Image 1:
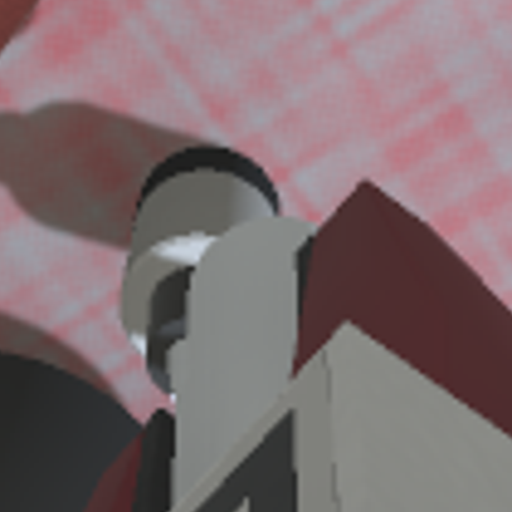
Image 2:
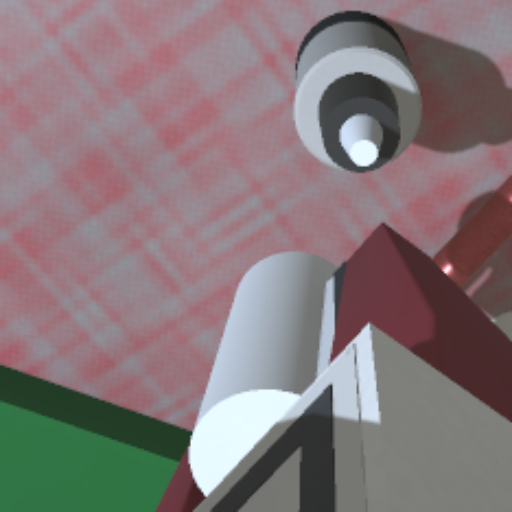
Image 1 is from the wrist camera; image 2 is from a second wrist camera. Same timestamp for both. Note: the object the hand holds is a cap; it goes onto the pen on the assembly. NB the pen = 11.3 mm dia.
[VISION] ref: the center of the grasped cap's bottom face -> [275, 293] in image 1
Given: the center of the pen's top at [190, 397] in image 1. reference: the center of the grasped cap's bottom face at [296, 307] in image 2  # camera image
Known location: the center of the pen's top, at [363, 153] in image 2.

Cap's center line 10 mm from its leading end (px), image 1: [282, 355]
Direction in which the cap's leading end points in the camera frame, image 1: [-0.04, -0.48, 0.88]
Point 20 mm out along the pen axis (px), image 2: [372, 215]
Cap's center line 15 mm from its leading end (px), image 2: [286, 367]
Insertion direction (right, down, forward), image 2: [0.01, -0.45, 0.89]
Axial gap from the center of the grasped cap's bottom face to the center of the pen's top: 9.4 mm
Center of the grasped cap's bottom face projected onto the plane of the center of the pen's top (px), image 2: [297, 273]
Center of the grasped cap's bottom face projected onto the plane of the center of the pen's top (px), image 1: [275, 245]
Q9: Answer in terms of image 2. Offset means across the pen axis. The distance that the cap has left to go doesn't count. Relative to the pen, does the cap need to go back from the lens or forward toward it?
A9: Forward toward the lens, 16.3 mm.
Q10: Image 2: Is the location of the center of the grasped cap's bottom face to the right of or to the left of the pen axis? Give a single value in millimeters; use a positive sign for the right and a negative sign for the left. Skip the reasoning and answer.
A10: -9.1
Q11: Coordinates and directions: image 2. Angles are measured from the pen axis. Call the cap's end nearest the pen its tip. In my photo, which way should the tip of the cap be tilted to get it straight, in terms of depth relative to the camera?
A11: Toward the camera
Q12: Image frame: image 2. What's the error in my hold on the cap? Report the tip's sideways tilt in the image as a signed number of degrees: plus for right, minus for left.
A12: 3°
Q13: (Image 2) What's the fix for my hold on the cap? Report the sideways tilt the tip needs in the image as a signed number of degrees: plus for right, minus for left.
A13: -3°
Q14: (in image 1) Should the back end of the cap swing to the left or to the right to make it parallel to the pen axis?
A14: Left
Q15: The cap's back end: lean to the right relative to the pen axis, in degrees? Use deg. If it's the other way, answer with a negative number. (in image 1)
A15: 3
